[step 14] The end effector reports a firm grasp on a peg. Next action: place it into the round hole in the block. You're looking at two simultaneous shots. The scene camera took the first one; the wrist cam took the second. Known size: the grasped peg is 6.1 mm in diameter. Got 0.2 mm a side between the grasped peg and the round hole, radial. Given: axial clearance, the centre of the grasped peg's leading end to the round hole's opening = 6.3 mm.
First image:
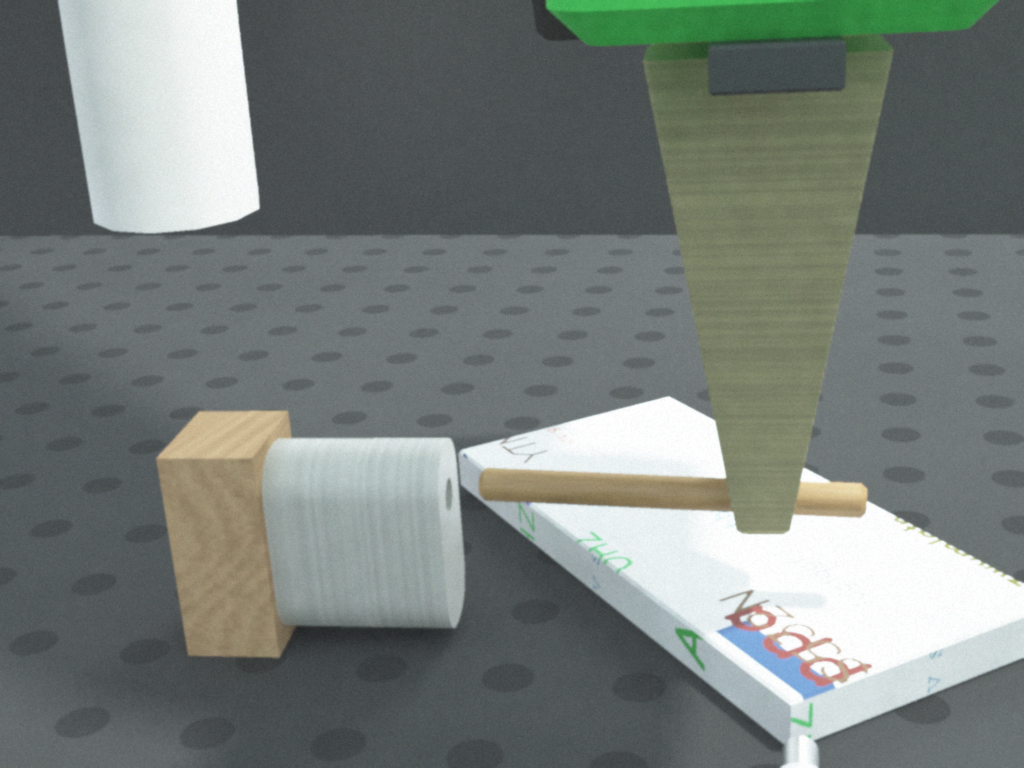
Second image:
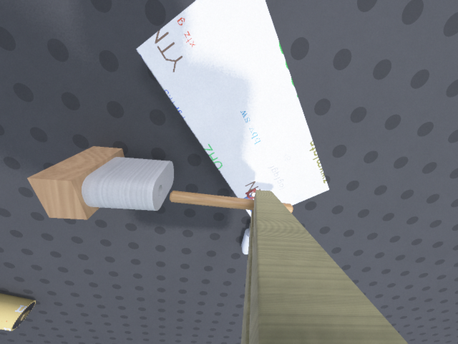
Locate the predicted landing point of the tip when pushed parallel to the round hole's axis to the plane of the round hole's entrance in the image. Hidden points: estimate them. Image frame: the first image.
(447, 483)

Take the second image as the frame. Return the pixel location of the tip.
(170, 196)

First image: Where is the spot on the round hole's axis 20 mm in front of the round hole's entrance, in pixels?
(556, 495)

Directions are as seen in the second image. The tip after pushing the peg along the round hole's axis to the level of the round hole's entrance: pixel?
(158, 195)

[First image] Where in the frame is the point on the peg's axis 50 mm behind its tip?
(757, 496)

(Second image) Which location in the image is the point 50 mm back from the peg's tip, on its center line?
(260, 205)

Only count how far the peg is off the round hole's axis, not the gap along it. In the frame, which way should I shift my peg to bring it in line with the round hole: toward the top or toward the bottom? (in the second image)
top

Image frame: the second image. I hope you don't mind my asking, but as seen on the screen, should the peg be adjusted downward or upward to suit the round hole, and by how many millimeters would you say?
Upward, 2.4 mm

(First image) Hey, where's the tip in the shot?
(481, 483)

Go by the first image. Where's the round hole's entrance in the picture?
(449, 495)

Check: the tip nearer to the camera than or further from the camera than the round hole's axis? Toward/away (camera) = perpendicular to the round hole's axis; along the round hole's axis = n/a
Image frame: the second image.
Nearer

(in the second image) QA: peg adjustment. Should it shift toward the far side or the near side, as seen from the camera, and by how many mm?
Far side, 1.7 mm

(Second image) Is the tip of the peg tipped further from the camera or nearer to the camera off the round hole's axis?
Nearer

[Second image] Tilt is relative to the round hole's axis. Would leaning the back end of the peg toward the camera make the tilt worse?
No

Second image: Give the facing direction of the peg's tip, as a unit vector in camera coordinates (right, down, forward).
[-0.99, -0.12, -0.11]

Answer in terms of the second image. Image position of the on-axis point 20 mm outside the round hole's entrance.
(197, 193)

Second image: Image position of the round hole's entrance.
(160, 190)
